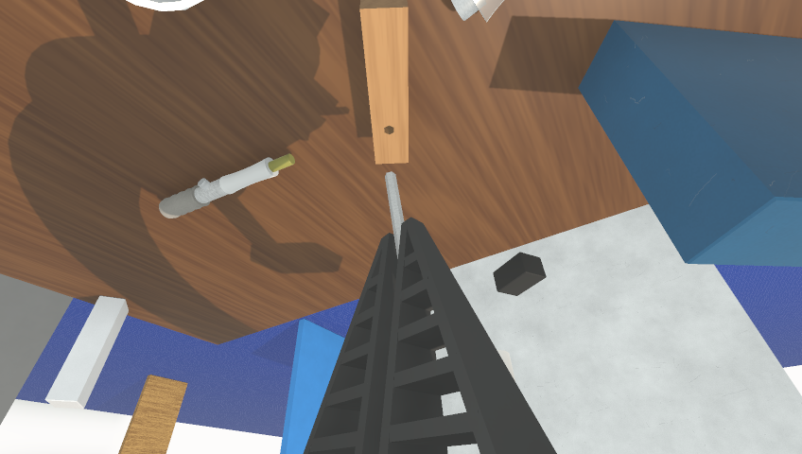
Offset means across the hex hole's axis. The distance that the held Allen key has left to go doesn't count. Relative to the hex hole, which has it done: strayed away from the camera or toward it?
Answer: away
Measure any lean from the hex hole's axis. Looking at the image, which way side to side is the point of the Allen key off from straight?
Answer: Left
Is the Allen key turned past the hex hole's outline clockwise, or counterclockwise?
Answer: clockwise
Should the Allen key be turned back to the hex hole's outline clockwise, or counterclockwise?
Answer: counterclockwise
